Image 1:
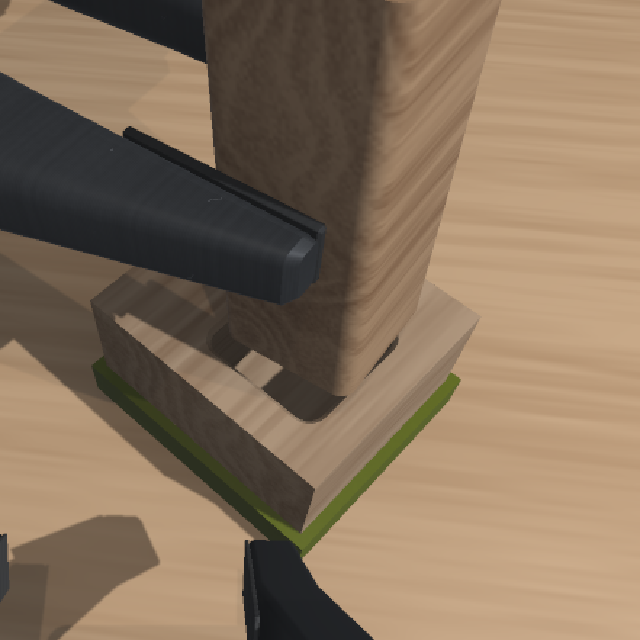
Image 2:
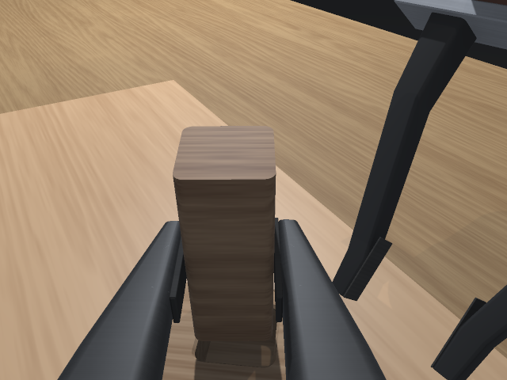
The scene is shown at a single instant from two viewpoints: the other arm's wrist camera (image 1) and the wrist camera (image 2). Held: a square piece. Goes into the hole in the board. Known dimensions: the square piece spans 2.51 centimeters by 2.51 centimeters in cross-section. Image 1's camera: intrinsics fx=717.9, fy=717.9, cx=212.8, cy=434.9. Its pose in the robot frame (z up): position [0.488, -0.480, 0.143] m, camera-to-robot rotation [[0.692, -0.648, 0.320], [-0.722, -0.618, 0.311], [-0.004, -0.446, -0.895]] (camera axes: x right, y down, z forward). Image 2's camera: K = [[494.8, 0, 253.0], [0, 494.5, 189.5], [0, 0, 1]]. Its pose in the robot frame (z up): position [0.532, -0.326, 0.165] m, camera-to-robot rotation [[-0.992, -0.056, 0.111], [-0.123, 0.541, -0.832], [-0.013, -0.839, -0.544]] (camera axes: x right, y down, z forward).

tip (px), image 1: (322, 317)
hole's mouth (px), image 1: (302, 338)
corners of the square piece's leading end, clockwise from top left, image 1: (302, 243), (423, 301), (346, 402), (222, 333)
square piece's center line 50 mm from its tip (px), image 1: (350, 40)
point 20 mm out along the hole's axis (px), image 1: (315, 267)
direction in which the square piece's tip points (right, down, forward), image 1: [0.07, 0.49, 0.87]
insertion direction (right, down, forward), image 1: [0.00, 0.45, 0.89]
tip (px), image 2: (234, 309)
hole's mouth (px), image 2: (238, 330)
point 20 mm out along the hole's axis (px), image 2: (236, 287)
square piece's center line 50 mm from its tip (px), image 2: (228, 192)
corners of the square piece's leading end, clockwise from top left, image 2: (200, 281), (270, 280), (272, 340), (193, 341)
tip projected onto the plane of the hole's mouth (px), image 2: (235, 324)
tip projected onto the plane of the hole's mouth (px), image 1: (317, 341)

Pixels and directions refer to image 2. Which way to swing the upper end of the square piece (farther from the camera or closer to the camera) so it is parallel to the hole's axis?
farther

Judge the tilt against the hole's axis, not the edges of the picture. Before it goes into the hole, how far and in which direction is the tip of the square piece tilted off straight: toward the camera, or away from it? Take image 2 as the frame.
4.7° away from the camera

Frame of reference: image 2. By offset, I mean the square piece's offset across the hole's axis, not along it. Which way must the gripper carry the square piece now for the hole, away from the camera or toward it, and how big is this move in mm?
Toward the camera, 3 mm.

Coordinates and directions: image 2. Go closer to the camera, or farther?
Closer.

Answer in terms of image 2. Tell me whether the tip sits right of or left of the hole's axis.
left

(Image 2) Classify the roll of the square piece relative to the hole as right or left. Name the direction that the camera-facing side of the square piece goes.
right

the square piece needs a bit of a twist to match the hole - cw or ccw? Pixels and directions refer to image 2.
cw

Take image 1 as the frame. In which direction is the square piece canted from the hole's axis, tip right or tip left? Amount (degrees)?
right, 4.3 degrees
